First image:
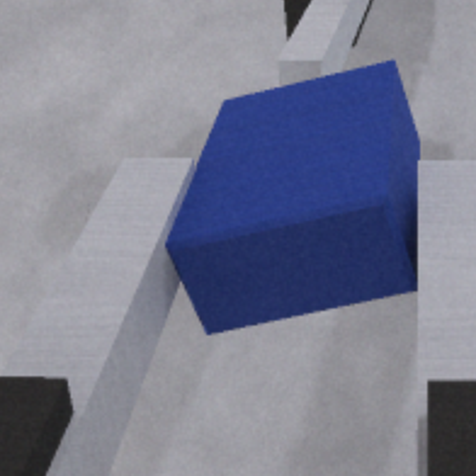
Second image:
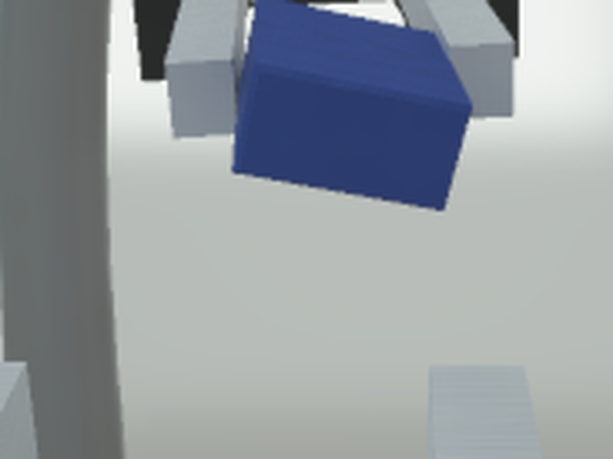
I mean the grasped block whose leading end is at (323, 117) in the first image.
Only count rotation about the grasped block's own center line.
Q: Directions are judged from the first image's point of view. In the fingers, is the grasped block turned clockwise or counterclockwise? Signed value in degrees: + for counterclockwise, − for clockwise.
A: 15
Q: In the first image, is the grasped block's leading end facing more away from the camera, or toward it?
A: away
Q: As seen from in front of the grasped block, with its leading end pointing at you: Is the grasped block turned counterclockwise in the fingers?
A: no
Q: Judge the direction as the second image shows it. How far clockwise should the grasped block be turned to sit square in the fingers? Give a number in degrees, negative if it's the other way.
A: -15
